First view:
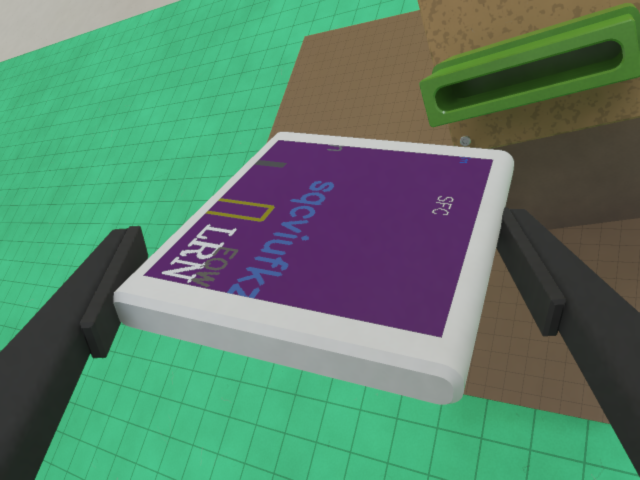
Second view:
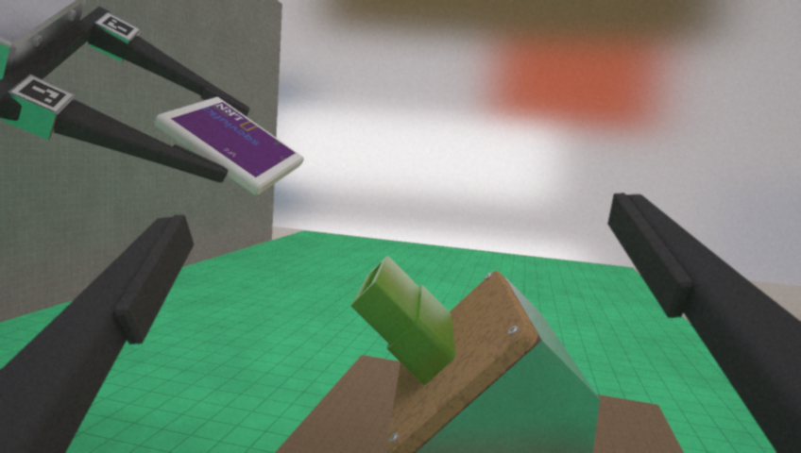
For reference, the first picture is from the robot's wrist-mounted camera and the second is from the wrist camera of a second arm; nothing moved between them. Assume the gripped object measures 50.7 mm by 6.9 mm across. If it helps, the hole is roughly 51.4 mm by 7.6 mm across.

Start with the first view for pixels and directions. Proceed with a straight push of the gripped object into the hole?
No. Tilt the gripped object's tail end 3° left and 10° up in the image, pivoting on its leading end. Turn it 19° counterclockwise, as seen from its tail end. Move the gripped object 17.9 mm right and 6.2 mm up in the image. Then slide it straight in.
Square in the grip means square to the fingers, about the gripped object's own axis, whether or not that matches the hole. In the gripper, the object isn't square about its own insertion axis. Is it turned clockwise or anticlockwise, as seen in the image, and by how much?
anticlockwise, 3°
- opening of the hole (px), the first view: (521, 79)
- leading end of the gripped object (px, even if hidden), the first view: (385, 153)
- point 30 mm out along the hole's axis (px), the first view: (505, 99)
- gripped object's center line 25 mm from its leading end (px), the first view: (345, 217)
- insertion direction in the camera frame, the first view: [0.43, -0.40, 0.81]
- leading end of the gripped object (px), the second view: (282, 175)
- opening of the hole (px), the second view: (370, 277)
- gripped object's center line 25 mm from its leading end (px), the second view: (241, 146)
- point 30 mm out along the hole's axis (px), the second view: (325, 232)
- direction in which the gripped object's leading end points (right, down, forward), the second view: [0.82, 0.57, 0.02]
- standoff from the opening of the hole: 65.4 mm
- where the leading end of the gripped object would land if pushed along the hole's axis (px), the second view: (375, 268)
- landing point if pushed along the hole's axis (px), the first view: (456, 95)
